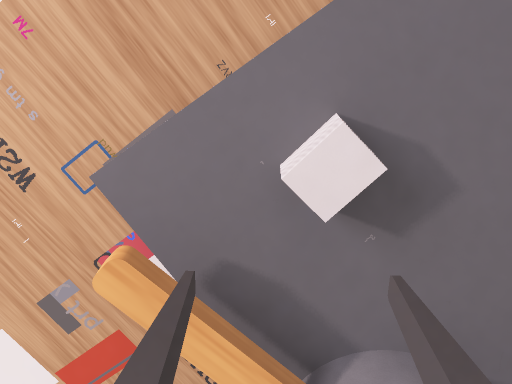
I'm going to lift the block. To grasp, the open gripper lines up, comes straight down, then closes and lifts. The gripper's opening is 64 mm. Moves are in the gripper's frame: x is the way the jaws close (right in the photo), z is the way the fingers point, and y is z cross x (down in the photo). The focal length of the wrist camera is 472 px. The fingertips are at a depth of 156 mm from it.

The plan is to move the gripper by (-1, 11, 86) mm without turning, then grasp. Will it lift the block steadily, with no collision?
No.
